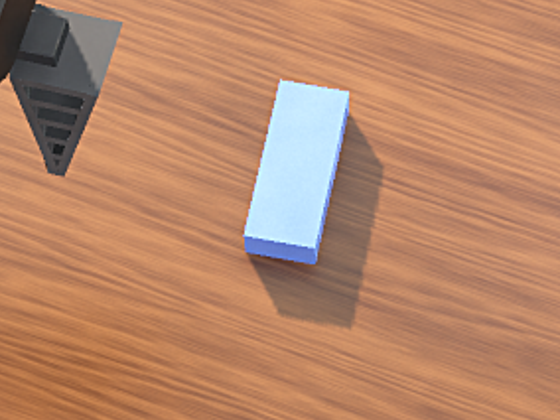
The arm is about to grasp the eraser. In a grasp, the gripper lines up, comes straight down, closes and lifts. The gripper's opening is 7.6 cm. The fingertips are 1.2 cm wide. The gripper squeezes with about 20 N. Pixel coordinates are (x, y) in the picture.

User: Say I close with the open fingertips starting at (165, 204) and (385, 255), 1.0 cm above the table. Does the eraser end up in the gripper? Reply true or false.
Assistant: true
